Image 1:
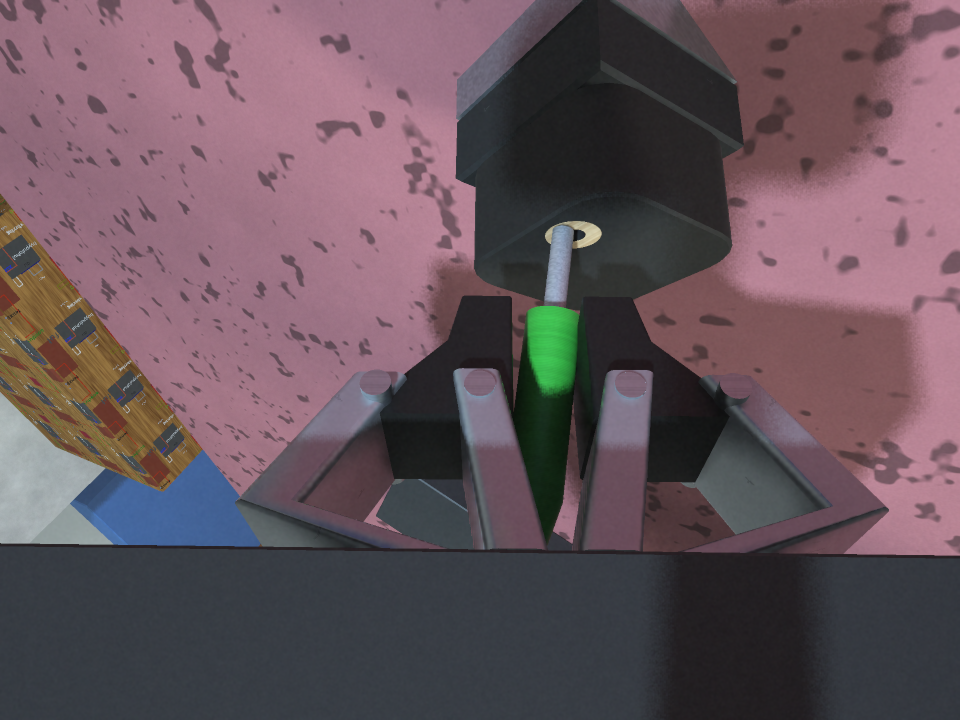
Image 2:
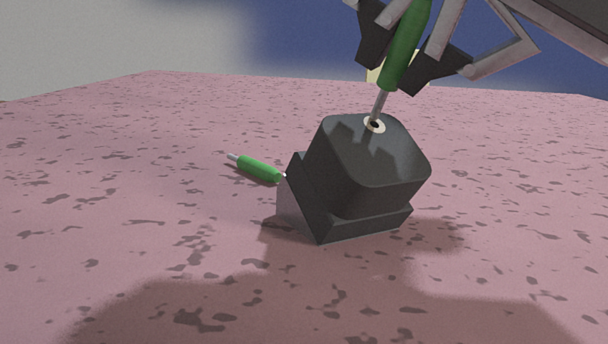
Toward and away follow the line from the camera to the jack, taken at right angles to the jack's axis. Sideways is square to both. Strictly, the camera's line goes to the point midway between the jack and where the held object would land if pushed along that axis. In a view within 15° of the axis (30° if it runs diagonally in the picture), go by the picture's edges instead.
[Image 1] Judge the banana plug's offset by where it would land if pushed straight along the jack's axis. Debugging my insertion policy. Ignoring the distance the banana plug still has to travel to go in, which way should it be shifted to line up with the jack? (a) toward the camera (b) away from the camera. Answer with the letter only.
b
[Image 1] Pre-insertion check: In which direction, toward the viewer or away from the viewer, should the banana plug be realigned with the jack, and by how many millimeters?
Away from the viewer, 3.4 mm
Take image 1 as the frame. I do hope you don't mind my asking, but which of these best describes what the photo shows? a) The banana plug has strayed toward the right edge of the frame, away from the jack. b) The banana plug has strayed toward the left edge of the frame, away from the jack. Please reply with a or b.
b
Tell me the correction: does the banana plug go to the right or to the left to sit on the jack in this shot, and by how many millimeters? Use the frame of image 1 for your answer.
To the right, 1.7 millimeters
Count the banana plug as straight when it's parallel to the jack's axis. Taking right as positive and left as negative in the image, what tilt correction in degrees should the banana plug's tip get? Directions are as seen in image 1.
-7°
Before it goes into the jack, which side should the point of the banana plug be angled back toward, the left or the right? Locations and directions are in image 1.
It should be angled back toward the left.
